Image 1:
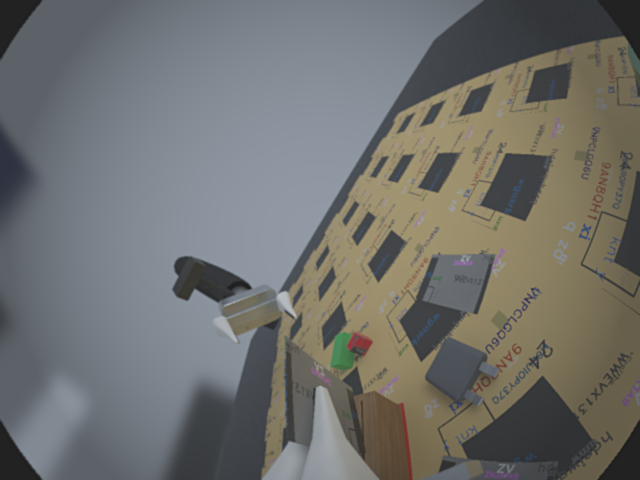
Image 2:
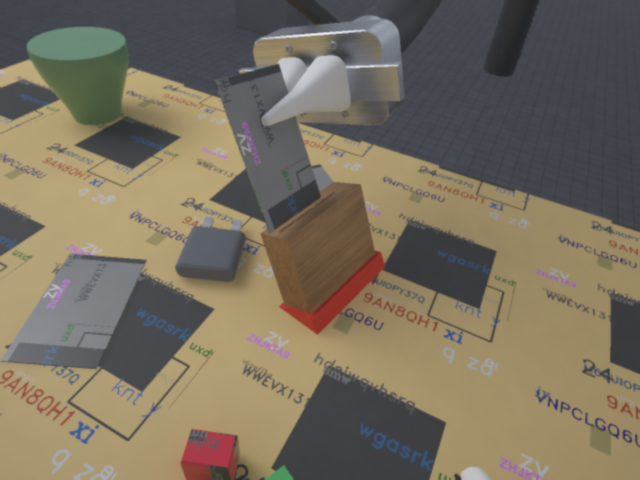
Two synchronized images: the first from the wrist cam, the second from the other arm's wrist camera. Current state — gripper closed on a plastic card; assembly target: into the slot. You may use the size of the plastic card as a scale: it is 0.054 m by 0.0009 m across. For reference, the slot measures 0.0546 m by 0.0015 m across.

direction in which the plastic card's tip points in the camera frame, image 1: [0.48, 0.75, 0.46]
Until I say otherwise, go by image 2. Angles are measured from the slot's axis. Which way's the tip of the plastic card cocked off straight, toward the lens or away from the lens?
Toward
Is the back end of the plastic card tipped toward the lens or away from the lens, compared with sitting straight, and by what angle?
Away from the lens, 9°
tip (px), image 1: [358, 419]
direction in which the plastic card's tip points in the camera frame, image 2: [0.29, 0.90, 0.32]
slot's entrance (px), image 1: [362, 433]
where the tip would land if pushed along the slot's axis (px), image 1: [360, 420]
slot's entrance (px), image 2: [309, 210]
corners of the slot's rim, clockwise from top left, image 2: [279, 230], [333, 191], [335, 192], [281, 231]
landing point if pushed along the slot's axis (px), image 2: [298, 219]
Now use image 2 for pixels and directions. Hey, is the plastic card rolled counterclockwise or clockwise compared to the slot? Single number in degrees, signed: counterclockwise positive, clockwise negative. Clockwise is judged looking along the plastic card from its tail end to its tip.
8
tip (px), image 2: [297, 214]
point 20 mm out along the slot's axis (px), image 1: [347, 429]
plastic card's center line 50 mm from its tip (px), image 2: [270, 134]
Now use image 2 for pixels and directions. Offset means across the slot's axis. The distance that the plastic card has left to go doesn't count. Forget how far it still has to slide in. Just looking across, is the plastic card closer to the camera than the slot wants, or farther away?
closer
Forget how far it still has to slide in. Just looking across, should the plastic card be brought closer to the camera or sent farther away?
farther away
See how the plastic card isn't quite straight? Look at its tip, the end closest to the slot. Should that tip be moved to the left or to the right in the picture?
Left
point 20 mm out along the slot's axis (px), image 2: [301, 181]
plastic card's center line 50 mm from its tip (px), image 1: [324, 403]
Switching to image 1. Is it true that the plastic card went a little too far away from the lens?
Yes
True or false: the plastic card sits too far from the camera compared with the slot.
True
